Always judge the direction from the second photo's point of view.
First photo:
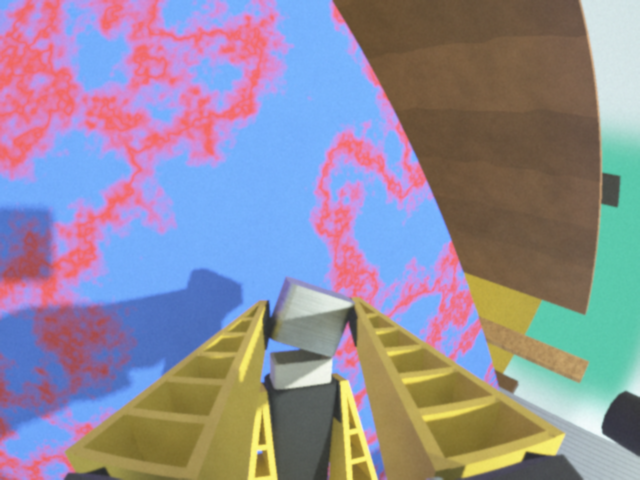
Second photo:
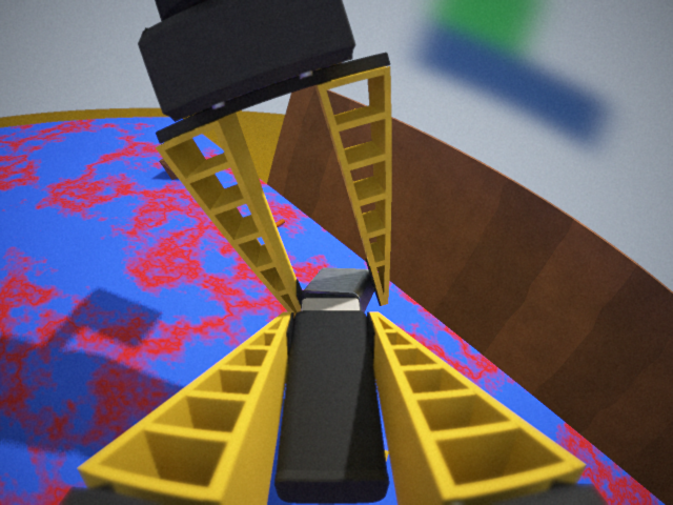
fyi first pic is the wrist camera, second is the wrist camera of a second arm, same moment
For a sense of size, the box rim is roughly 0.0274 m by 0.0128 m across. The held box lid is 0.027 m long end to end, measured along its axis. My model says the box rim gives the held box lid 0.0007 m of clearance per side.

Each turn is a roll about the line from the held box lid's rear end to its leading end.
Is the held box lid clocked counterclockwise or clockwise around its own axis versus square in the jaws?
clockwise
